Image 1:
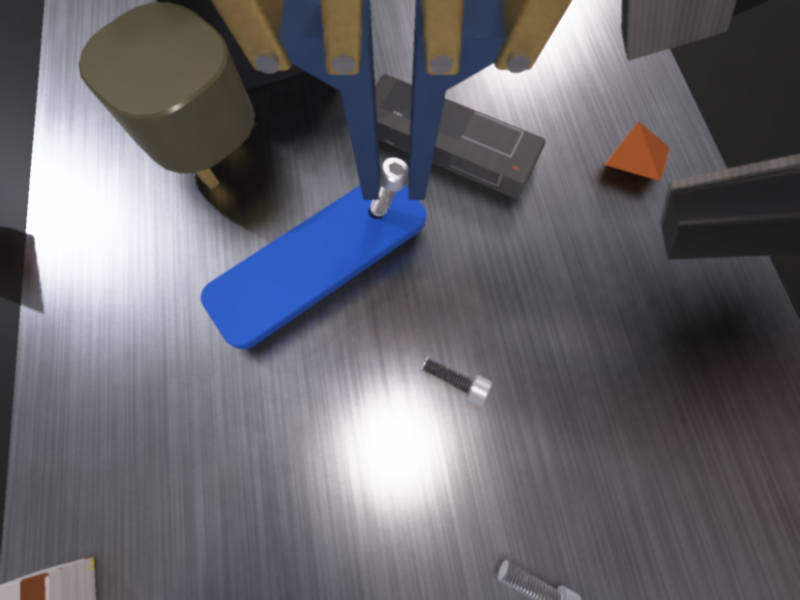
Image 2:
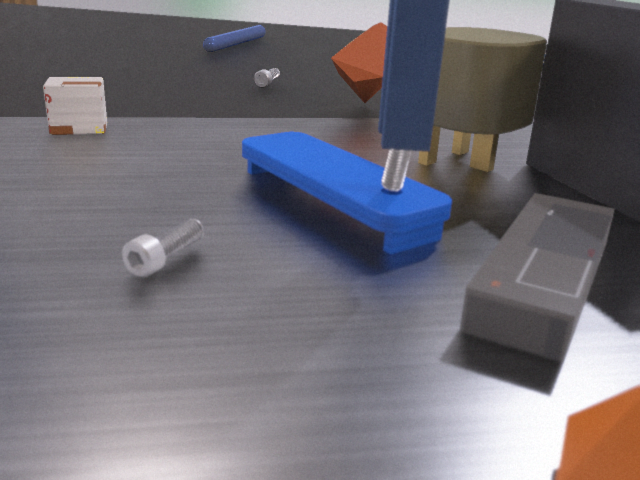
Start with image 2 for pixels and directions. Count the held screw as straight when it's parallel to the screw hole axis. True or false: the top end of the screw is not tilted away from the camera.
True

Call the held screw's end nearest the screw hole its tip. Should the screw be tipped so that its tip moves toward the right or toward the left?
Its tip should move toward the right.

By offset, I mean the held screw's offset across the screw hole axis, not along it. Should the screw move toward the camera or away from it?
away

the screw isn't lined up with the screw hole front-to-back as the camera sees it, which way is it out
forward, toward the camera
